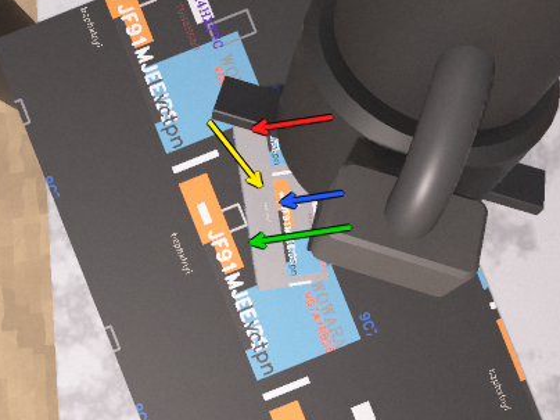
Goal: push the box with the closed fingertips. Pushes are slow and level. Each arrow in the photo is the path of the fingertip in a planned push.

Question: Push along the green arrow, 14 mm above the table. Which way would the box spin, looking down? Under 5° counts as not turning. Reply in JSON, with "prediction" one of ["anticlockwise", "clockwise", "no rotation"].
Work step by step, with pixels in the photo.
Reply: The push goes from (349, 227) to (251, 242).
In the photo, it goes mostly left.
The center of mass is at (278, 202).
The push's line passes below the center of mass.
Pushing left, below the center of mass, turns it clockwise.
Answer: {"prediction": "clockwise"}
